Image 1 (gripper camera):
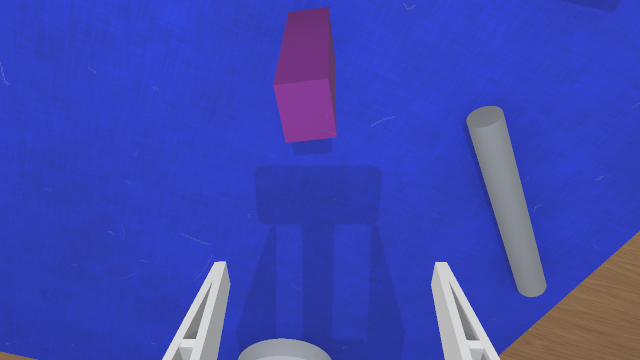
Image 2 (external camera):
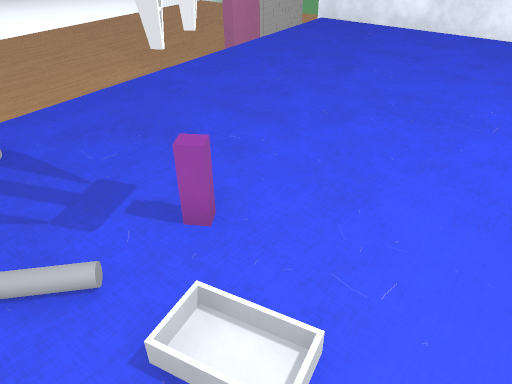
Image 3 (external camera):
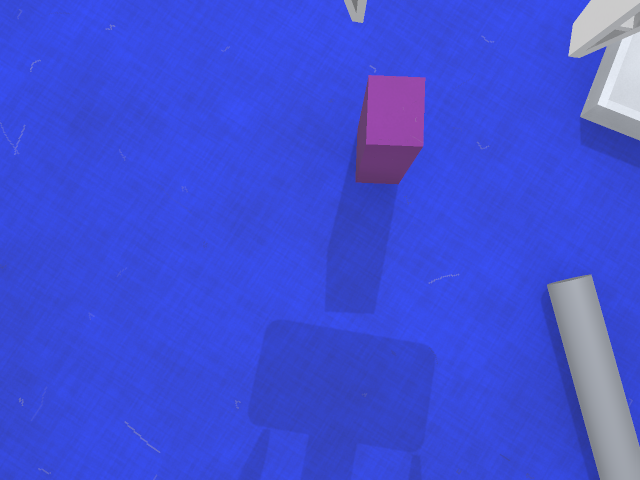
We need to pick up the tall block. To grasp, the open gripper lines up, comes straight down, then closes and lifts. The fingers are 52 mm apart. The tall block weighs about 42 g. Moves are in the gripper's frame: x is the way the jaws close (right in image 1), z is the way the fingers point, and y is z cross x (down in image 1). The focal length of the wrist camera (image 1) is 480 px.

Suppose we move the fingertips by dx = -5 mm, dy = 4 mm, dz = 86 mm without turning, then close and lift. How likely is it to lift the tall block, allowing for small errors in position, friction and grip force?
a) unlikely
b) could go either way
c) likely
b

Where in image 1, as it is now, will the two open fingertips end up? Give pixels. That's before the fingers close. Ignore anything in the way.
[251, 116] and [381, 115]

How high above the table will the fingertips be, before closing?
82 mm

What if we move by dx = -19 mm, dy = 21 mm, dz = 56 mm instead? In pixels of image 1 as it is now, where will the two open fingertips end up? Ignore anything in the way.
[209, 196] and [348, 195]

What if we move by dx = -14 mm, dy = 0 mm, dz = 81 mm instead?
[226, 114] and [360, 113]
